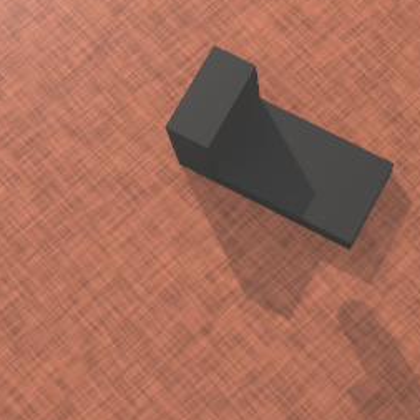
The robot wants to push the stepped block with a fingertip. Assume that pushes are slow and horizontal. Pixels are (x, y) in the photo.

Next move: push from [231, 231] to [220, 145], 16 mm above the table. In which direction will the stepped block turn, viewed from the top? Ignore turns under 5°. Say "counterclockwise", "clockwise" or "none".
clockwise
